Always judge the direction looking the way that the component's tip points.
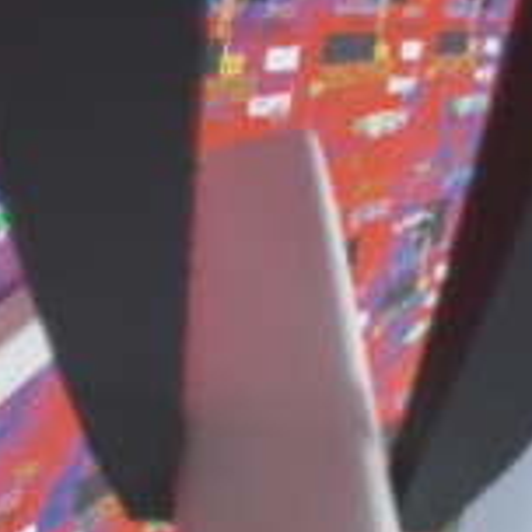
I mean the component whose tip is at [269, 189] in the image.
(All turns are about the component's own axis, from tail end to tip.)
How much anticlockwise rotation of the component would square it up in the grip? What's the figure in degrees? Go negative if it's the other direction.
-20
